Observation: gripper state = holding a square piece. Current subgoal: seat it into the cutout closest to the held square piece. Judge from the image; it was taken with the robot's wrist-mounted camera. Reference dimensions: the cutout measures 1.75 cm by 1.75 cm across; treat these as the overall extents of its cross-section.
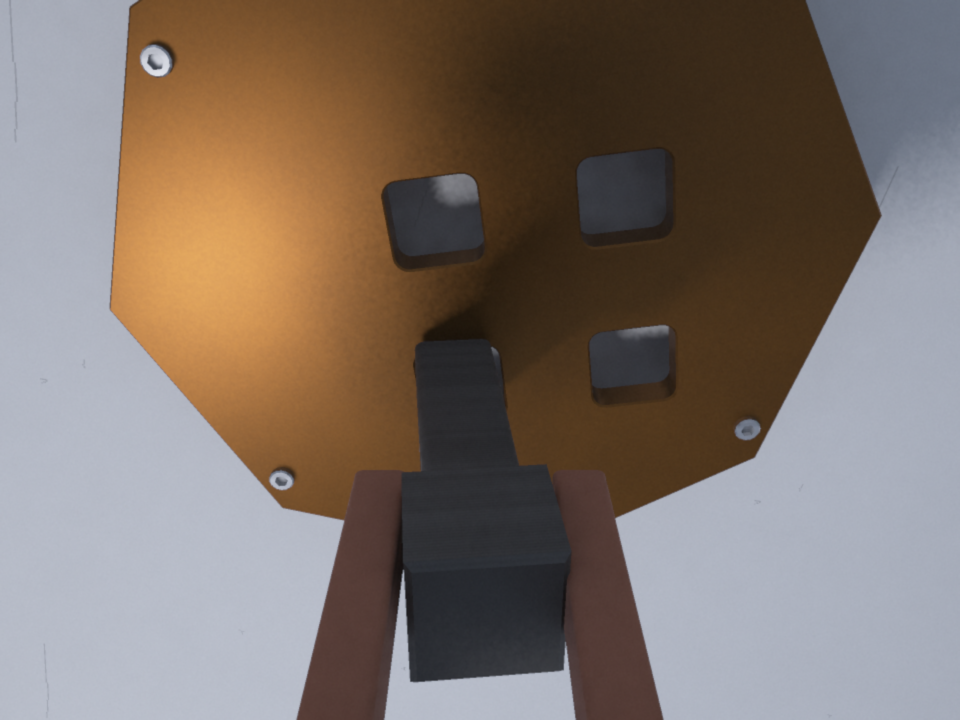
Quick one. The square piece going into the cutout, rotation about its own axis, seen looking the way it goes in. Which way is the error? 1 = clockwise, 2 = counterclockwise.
1
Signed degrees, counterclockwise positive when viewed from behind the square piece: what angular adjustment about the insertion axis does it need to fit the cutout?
+7
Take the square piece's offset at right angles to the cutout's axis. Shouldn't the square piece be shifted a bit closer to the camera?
No
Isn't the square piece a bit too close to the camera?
Yes
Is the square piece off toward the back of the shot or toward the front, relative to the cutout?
Toward the front
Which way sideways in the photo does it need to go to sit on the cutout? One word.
right
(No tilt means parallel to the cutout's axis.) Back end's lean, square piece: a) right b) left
a
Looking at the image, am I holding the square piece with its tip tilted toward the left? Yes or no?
Yes
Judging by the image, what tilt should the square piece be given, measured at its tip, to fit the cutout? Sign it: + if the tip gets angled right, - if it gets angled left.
5°
